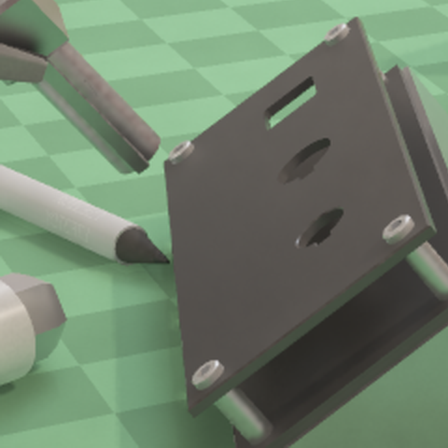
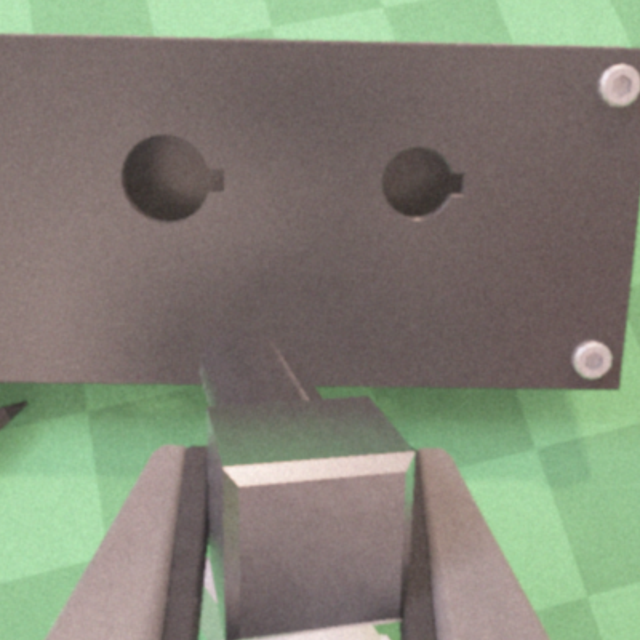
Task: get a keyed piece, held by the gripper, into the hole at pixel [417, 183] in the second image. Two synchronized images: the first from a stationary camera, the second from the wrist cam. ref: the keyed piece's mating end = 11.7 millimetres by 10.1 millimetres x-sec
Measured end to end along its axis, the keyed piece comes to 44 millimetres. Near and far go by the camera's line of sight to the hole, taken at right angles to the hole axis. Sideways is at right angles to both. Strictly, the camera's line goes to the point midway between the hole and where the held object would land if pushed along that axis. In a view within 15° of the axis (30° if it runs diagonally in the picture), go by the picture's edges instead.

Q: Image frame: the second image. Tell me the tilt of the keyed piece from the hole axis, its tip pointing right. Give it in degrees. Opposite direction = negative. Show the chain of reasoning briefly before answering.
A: Tip at (240, 366)
30 mm back along its center line: (286, 470)
If it were straight, that would be at (212, 473)
The difference has a component of 72.6 px right
At about 11.28 px/mm, that's 72.6 / 11.28 = 6.4 mm
Its rear end leans asin(6.4 / 30) = 12° that way, so its tip points left
So: -12
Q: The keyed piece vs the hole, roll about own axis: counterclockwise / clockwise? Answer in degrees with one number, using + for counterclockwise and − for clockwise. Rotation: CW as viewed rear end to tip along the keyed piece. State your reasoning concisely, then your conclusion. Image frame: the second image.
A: Across its tip, its midline runs from (193, 369) to (286, 364)
Matched to the hole, that would run from (193, 369) to (286, 364)
So it's rolled about 0°
So: 0
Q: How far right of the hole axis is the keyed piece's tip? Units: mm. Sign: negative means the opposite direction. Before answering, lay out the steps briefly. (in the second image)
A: Tip at (240, 366), hole at (417, 183)
Gap along the axis ≈ 25.3 mm
Pushed straight in, it lands at (253, 316)
Its miss has a component of 163.6 px left
Scale that way ≈ 6.54 px/mm
Offset = 163.6 / 6.54 = 25.0 mm
So: -25.0
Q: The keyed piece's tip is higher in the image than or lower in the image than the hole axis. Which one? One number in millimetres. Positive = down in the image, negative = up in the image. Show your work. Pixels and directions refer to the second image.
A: Tip at (240, 366), hole at (417, 183)
Gap along the axis ≈ 25.3 mm
Pushed straight in, it lands at (253, 316)
Its miss has a component of 131.5 px down in the image
Scale that way ≈ 6.45 px/mm
Offset = 131.5 / 6.45 = 20.4 mm
So: 20.4
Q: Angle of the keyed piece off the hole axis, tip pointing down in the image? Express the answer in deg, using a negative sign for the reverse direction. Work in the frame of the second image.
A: 0
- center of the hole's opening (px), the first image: (319, 227)
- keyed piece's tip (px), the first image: (138, 153)
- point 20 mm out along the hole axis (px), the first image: (252, 149)
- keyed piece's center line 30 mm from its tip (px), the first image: (37, 49)
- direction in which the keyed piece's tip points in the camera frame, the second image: [-0.23, -0.23, 0.95]
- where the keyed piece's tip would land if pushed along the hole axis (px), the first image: (222, 248)
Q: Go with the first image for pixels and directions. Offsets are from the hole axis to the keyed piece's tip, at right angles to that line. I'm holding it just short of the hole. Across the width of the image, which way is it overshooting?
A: To the left.
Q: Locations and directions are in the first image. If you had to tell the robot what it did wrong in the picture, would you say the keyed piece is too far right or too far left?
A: I'd say it's too far left.
